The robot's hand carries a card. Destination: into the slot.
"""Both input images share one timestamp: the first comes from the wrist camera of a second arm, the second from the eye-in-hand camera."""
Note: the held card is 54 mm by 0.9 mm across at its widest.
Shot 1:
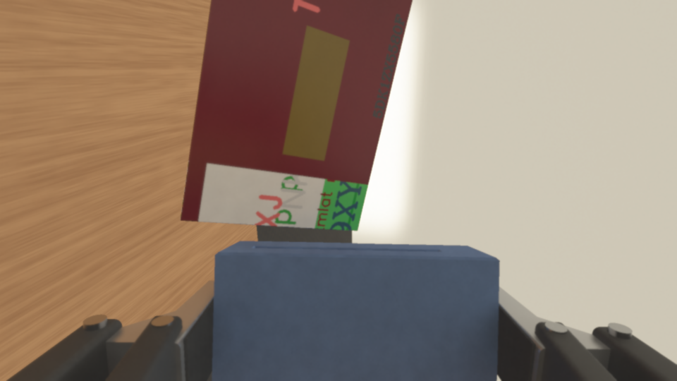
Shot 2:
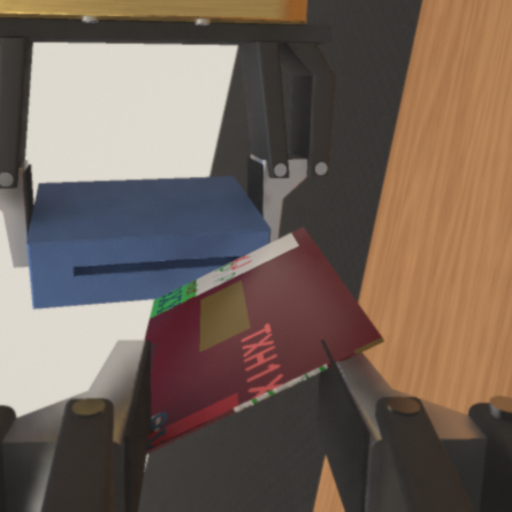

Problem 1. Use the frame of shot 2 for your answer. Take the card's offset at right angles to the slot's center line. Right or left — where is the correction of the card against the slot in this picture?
Left

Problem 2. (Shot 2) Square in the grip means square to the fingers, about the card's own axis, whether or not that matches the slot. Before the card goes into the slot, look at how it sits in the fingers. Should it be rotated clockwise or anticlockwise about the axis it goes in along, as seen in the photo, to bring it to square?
It should be rotated clockwise.

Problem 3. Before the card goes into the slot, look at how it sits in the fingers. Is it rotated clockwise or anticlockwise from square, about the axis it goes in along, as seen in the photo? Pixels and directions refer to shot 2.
It's rotated anticlockwise from square.

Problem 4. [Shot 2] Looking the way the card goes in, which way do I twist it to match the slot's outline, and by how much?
Clockwise, 27°

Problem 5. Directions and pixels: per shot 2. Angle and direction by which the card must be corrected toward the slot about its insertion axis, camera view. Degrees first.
27° clockwise

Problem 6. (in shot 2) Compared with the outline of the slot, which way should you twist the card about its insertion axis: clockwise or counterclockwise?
Twist it clockwise.

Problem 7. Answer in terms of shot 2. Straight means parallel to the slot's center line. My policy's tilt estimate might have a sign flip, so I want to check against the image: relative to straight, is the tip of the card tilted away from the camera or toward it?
The tip is tilted away from the camera.

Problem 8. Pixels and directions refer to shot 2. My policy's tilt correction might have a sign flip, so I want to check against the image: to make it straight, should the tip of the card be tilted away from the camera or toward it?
The tip should be tilted toward the camera.

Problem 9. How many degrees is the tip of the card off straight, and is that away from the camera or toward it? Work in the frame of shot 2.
14°, away from the camera

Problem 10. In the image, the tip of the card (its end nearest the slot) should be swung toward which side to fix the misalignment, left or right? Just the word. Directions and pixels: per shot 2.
left
